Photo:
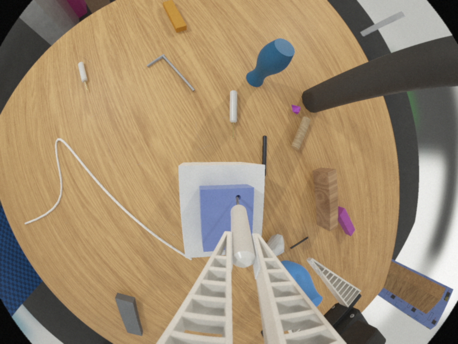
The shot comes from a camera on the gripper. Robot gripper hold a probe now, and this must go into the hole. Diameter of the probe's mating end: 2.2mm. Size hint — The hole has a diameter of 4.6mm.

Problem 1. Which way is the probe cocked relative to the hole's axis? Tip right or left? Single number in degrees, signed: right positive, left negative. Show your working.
Tip at x=236, y=196
50 mm back along its center line: x=240, y=231
If it were straight, that would be at x=261, y=217
The difference has a component of 19.5 px left
At about 1.73 px/mm, that's 19.5 / 1.73 = 11.3 mm
Its back end leans asin(11.3 / 50) = 13° that way, so its tip points right
Final answer: +13
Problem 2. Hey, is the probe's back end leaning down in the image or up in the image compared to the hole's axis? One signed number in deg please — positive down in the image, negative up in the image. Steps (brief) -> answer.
Tip at x=236, y=196
50 mm back along its center line: x=240, y=231
If it were straight, that would be at x=261, y=217
The difference has a component of 12.6 px down in the image
At about 1.65 px/mm, that's 12.6 / 1.65 = 7.6 mm
Its back end leans asin(7.6 / 50) = 9° that way, so its tip points up in the image
Final answer: +9
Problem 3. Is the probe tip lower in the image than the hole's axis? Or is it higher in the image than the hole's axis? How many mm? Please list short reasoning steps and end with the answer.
Tip at x=236, y=196, hole at x=238, y=197
Gap along the axis ≈ 3.2 mm
Pushed straight in, it lands at x=235, y=195
Its miss has a component of 2.1 px up in the image
Scale that way ≈ 1.14 px/mm
Offset = 2.1 / 1.14 = 1.8 mm
Final answer: higher, 1.8 mm
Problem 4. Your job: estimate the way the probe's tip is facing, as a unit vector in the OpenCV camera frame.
[0.00, -0.25, 0.97]
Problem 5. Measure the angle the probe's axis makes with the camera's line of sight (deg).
23°
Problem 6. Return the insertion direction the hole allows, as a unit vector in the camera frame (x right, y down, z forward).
[-0.23, -0.09, 0.97]
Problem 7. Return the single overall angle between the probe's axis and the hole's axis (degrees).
16°
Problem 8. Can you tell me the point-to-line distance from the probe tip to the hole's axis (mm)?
2.8 mm
